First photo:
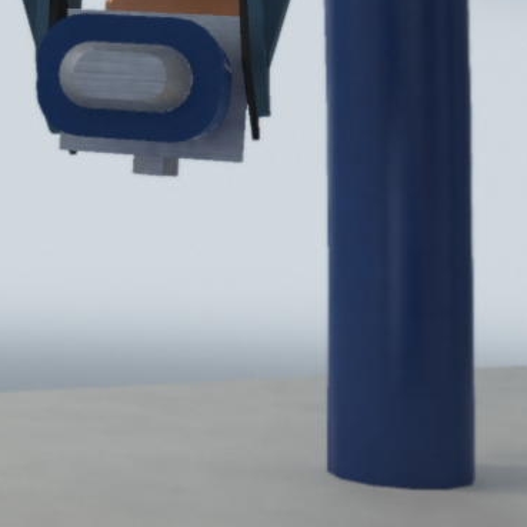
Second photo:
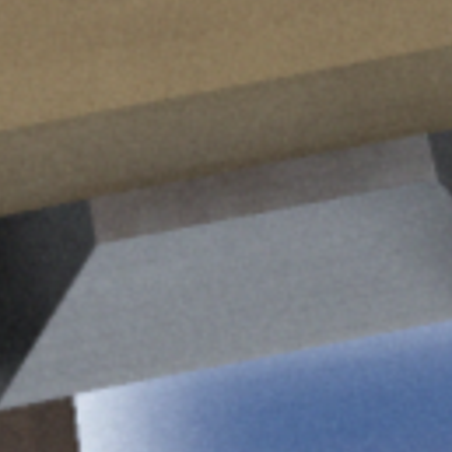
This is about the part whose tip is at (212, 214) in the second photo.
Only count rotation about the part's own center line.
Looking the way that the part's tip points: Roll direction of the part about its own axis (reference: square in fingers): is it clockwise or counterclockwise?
counterclockwise
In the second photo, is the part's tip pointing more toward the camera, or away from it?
away
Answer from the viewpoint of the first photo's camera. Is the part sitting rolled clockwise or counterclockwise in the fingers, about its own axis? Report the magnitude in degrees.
clockwise, 8°
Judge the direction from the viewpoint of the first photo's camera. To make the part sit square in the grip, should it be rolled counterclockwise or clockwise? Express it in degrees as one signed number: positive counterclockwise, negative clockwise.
8
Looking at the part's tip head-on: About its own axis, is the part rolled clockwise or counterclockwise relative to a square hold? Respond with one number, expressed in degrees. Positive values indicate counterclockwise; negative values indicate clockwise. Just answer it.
-8
